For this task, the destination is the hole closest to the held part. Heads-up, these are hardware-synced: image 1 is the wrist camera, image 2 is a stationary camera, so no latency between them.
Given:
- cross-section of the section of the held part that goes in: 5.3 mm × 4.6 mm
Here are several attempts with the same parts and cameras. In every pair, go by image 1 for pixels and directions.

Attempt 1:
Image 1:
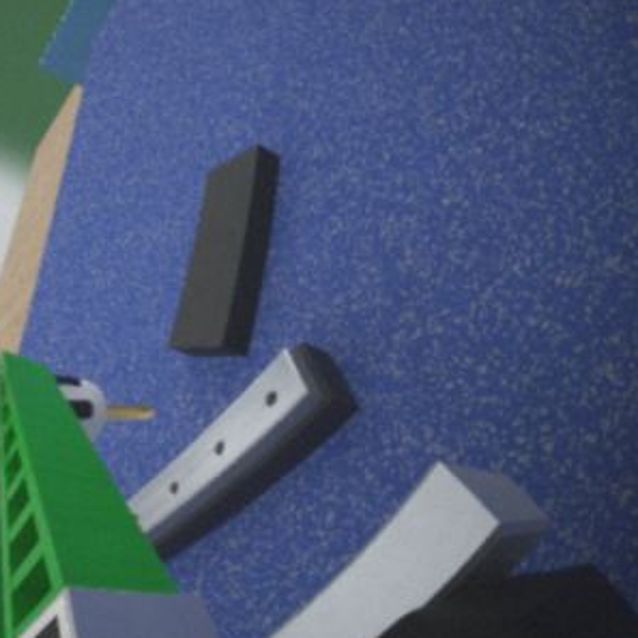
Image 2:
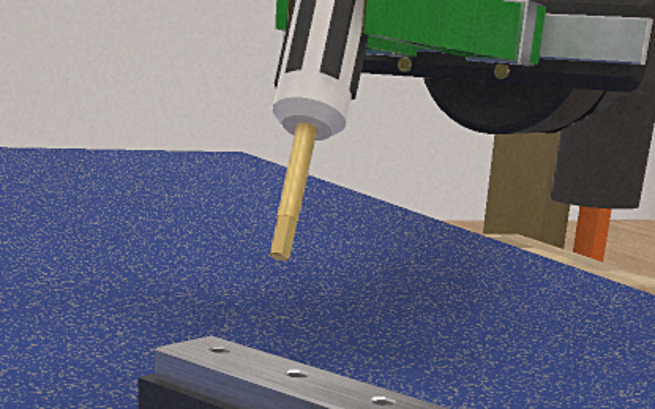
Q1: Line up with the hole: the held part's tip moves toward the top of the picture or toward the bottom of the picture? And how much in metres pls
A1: 0.006 m down

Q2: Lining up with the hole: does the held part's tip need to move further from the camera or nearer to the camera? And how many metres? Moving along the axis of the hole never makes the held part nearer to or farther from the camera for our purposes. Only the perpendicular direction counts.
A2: 0.005 m nearer
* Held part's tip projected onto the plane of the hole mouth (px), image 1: (215, 430)

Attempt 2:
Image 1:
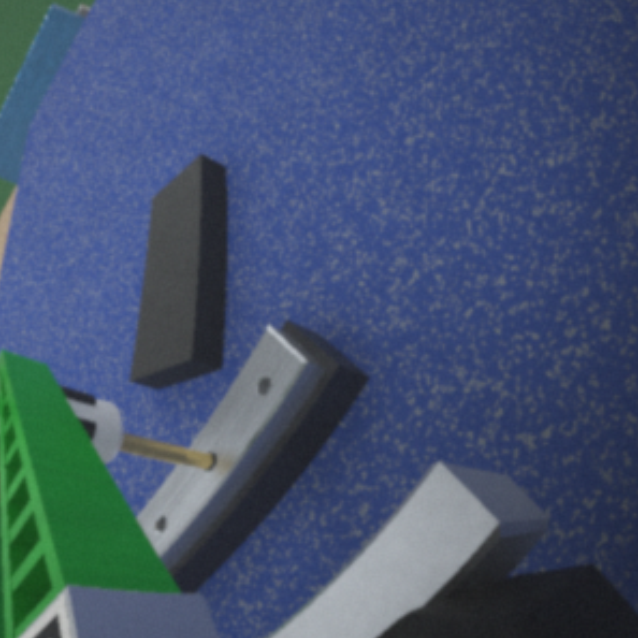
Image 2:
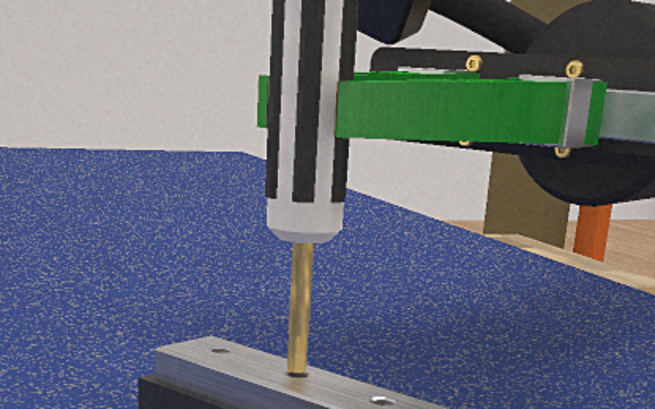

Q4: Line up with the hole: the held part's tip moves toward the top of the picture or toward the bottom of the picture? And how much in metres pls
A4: 0.000 m

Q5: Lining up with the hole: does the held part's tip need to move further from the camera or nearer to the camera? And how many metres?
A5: 0.000 m
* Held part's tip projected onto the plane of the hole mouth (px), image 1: (209, 461)

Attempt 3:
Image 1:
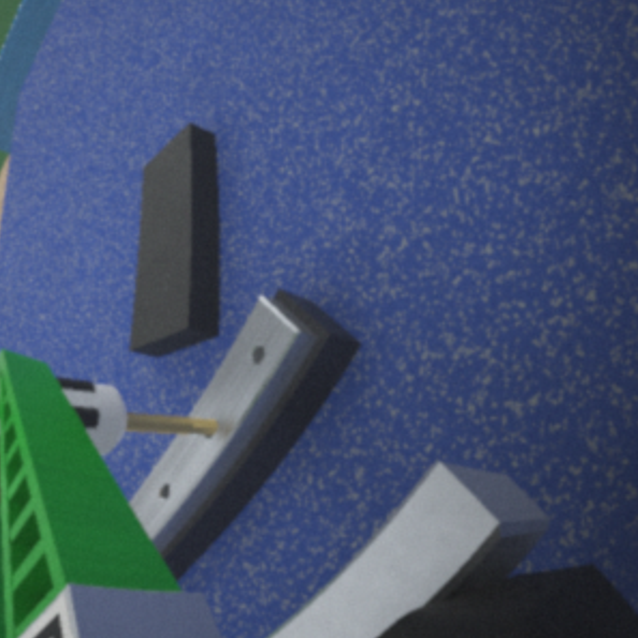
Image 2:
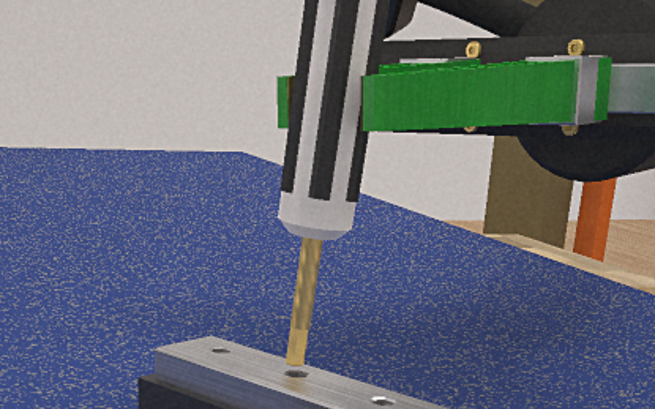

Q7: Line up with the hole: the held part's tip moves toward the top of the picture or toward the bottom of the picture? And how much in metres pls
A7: 0.001 m down

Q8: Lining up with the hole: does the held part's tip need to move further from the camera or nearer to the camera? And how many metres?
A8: 0.004 m further
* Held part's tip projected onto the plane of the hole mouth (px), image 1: (217, 427)

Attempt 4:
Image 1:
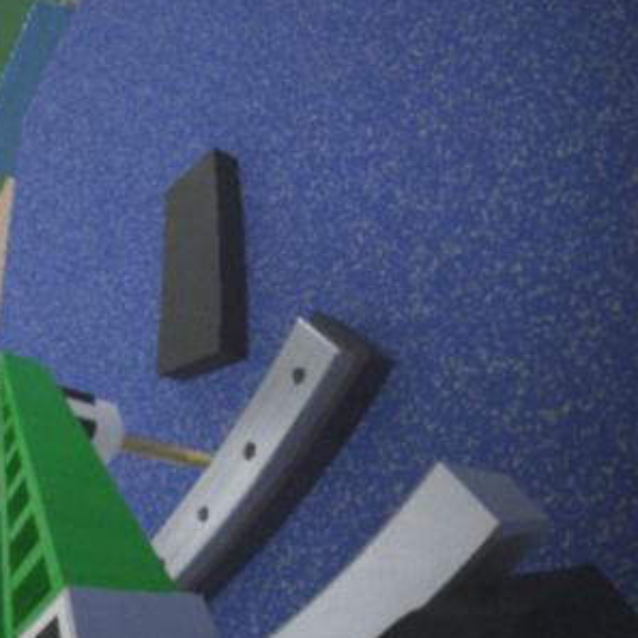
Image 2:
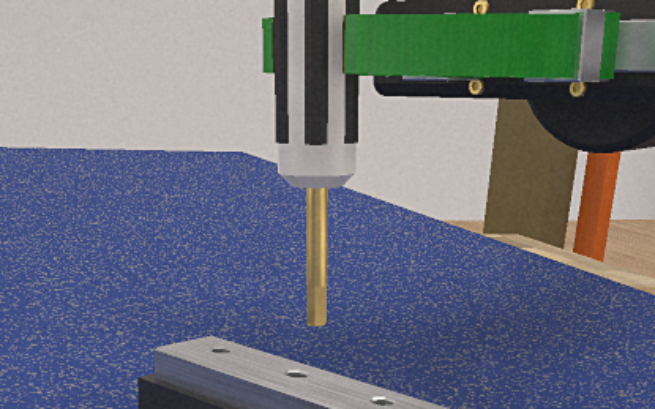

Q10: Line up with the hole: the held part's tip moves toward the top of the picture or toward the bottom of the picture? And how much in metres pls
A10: 0.005 m up

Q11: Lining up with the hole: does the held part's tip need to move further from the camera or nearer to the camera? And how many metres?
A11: 0.002 m nearer
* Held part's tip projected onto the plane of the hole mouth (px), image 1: (241, 465)

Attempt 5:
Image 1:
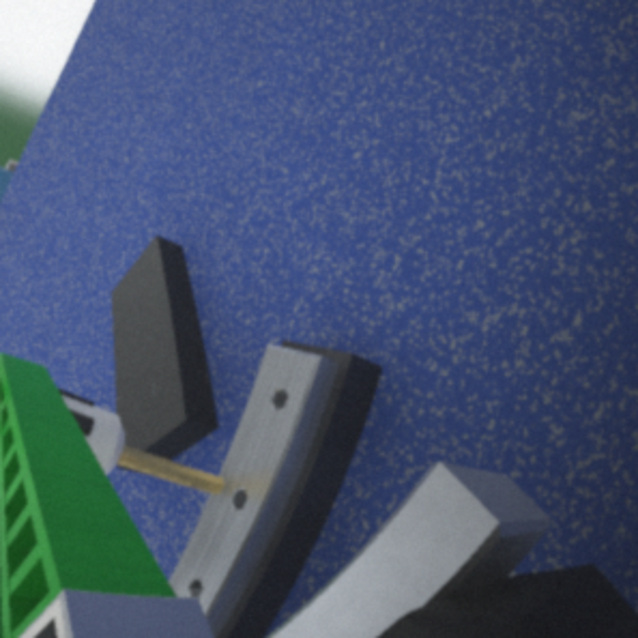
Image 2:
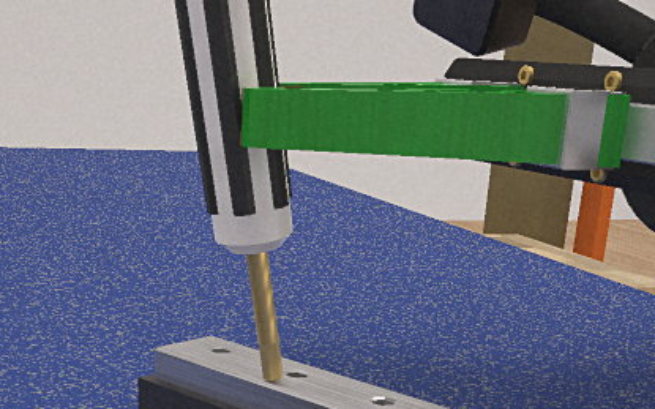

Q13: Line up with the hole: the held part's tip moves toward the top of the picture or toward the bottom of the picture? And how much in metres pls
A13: 0.003 m down

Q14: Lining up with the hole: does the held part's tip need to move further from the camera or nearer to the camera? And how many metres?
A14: 0.008 m nearer
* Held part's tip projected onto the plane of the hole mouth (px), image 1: (221, 487)
